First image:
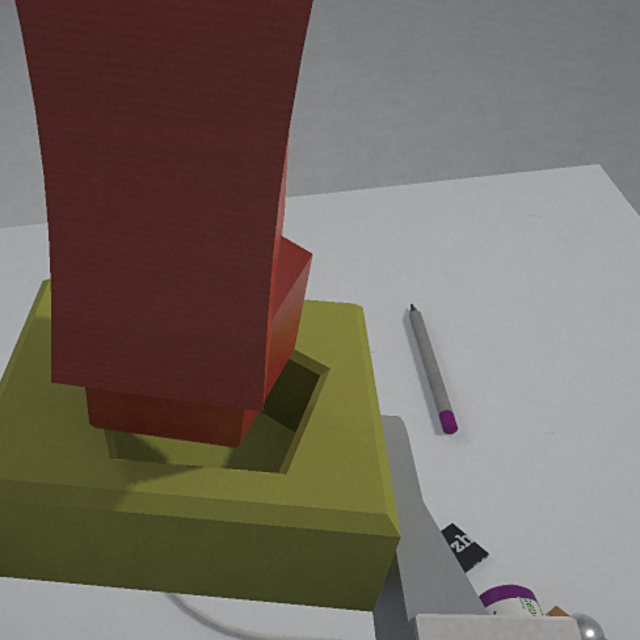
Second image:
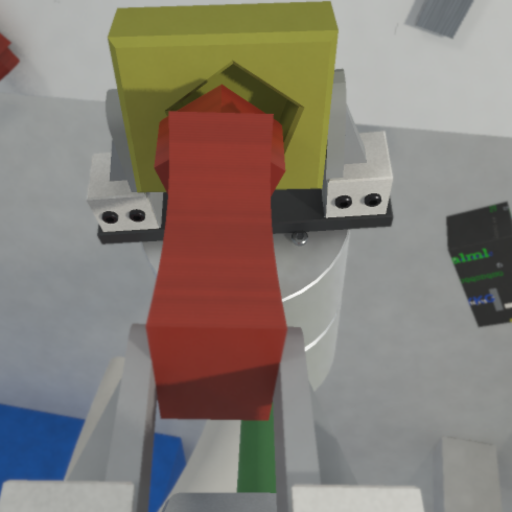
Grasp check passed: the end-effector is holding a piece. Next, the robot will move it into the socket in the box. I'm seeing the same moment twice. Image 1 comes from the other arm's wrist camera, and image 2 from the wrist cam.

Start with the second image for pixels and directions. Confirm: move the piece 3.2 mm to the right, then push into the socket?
Not yet. Swing the piece's rear end 6° nearer to the camera, pivoting on its tip. Roll it 4° anticlockwise, as seen from its rear end. Then make that move, and slide it straight in.
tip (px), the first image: (180, 367)
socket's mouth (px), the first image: (205, 384)
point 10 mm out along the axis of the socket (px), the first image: (210, 320)
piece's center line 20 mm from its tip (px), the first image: (184, 232)
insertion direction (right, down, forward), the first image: [-0.04, 0.76, 0.64]
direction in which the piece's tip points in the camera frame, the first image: [-0.04, 0.69, 0.72]
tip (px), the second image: (220, 135)
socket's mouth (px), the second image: (234, 129)
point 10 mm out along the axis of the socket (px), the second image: (234, 154)
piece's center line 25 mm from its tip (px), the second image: (218, 217)
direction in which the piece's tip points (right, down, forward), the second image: [0.00, -0.80, 0.60]
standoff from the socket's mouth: 2.5 mm
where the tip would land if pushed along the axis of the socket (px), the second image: (220, 129)
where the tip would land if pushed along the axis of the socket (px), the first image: (179, 382)
